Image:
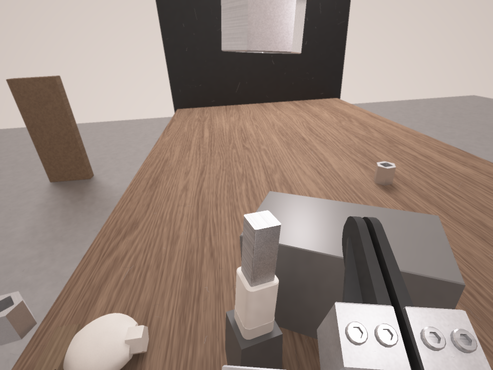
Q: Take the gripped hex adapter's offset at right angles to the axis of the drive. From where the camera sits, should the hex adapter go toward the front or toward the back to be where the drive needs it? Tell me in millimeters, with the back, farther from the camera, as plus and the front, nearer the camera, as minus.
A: +2.0 mm
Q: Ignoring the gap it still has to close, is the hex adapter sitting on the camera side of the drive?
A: Yes
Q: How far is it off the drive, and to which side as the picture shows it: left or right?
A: 4.7 mm to the left
